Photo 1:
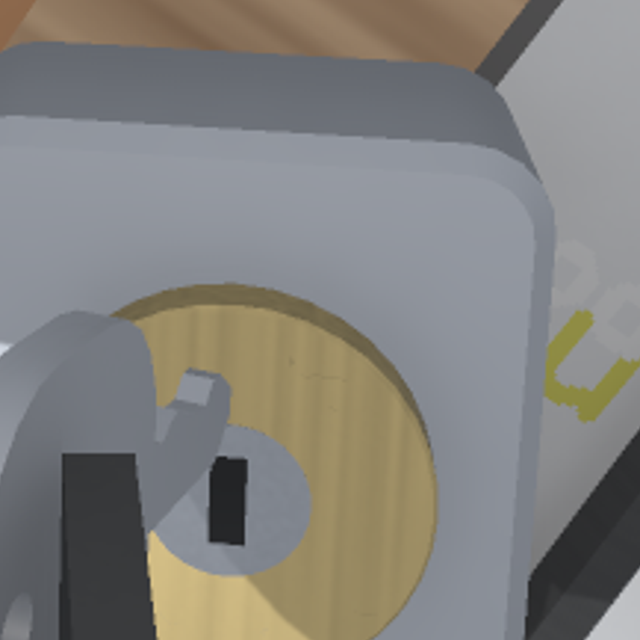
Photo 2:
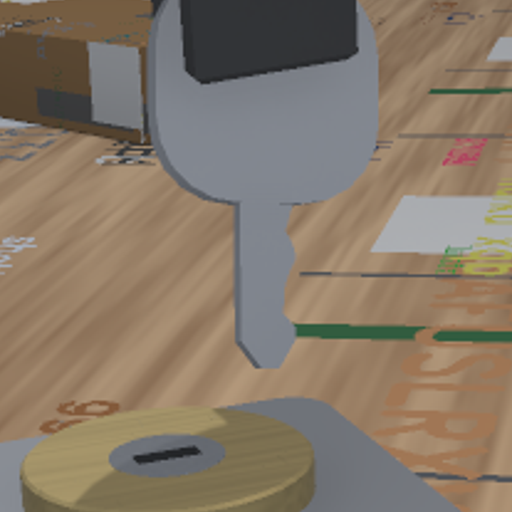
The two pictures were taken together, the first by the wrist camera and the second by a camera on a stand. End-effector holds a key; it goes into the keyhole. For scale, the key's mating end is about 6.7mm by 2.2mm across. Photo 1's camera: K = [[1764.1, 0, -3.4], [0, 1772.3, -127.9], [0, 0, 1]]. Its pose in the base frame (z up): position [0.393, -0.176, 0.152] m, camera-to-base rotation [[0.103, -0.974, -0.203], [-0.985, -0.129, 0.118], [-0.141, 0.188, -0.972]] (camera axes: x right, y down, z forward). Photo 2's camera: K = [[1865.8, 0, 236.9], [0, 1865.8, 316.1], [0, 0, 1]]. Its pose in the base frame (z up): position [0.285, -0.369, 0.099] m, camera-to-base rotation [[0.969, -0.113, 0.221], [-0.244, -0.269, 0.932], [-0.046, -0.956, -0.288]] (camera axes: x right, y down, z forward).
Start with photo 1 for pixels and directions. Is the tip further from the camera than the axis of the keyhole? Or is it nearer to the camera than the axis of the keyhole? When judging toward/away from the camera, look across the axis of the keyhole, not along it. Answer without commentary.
Nearer
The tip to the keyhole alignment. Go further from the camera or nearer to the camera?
Further
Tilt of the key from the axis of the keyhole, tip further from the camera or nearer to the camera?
Further
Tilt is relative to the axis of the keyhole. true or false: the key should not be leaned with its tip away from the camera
true
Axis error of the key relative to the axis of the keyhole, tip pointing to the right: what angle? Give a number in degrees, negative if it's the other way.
+16.6
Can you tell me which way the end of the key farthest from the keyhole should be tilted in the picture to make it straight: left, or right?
Right
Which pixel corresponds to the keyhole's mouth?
(227, 500)
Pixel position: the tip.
(215, 397)
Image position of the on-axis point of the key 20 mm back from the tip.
(116, 496)
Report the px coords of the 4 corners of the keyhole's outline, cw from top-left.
(210, 455), (248, 458), (244, 545), (207, 542)
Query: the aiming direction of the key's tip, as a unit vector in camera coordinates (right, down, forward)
[0.42, -0.03, 0.91]
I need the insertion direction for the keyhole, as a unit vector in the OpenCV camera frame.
[0.14, -0.19, 0.97]
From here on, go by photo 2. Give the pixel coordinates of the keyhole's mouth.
(167, 455)
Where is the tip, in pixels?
(267, 368)
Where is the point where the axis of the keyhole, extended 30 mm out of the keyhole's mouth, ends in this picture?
(150, 184)
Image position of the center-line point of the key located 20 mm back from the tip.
(265, 186)
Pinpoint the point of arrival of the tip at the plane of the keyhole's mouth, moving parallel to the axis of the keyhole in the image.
(270, 433)
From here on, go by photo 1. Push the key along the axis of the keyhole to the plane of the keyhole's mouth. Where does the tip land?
(217, 349)
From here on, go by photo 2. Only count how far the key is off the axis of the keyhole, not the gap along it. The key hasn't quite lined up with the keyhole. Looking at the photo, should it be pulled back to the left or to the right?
It should be pulled back to the left.
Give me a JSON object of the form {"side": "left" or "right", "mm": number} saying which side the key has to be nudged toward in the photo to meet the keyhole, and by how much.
{"side": "left", "mm": 11.4}
